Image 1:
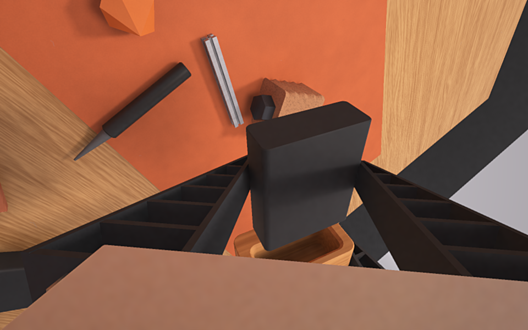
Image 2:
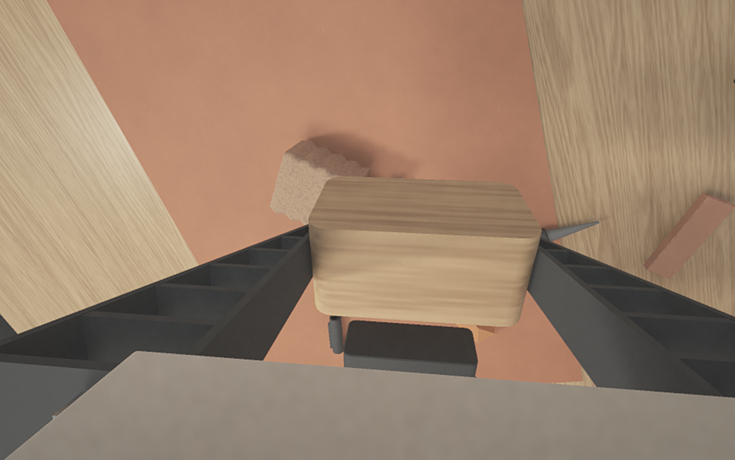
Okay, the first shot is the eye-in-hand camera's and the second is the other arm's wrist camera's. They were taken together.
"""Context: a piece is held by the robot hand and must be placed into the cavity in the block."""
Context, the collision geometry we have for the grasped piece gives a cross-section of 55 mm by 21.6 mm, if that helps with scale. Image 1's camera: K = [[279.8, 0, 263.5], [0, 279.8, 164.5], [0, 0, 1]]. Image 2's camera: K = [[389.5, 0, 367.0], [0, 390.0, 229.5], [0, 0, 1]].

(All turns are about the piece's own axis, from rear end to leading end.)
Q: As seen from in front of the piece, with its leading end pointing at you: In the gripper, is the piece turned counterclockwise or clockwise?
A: clockwise
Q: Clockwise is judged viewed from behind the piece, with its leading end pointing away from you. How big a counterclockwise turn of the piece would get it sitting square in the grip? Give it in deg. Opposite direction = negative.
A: -30.9
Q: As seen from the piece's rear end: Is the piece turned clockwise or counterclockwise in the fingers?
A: counterclockwise
